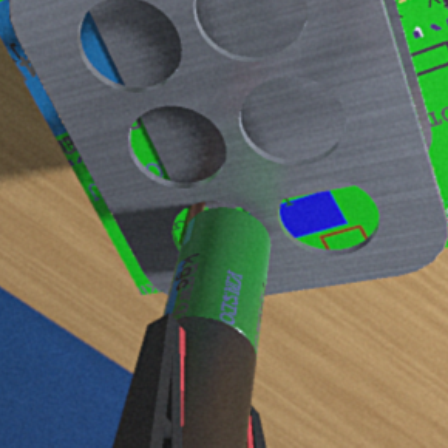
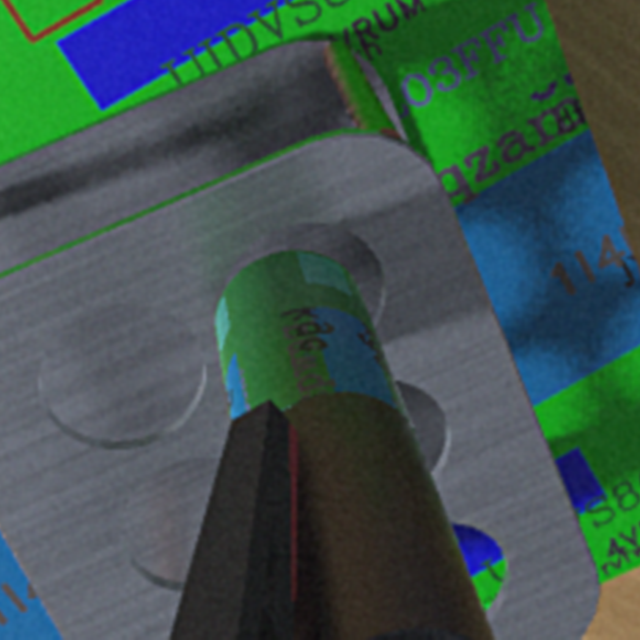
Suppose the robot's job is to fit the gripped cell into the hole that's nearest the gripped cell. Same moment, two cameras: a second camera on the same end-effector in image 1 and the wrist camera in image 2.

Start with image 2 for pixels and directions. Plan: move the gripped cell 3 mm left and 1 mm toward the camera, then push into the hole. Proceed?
Not yet. That move goes the wrong way. Shift the gripped cell 3 mm right and 1 mm toward the camera. Then push it straight in.
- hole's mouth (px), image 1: (218, 238)
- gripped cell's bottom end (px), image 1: (227, 239)
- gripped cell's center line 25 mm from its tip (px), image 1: (212, 319)
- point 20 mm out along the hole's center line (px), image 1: (205, 298)
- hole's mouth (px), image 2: (305, 297)
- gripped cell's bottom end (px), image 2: (289, 316)
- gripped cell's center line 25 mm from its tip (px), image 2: (319, 425)
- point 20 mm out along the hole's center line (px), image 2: (329, 378)
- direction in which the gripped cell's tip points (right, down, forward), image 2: [-0.15, -0.28, 0.95]
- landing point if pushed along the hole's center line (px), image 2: (287, 309)
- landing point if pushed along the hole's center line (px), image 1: (228, 234)
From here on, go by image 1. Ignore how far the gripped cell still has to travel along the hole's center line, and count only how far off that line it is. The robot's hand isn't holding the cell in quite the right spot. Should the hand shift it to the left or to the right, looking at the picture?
It should shift it to the left.
